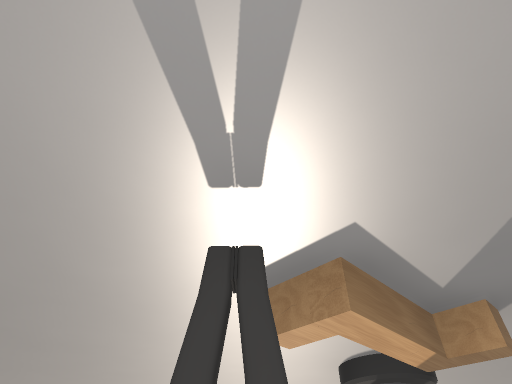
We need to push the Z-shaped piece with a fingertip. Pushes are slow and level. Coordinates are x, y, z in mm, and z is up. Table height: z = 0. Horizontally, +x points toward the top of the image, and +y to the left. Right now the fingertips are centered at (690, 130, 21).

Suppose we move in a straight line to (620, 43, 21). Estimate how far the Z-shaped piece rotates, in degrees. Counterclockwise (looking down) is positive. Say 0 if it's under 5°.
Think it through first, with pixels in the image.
The push goes from (236, 254) to (395, 319).
In the image, it goes mostly right.
The center of mass is at (390, 323). Projected to the push's height, it's at (393, 334).
The push's line passes above the center of mass.
Pushing right, above the center of mass, turns it clockwise.
Answer: -11

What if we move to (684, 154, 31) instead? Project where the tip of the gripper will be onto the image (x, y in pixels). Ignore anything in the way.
(177, 283)

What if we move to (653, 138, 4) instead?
(225, 263)
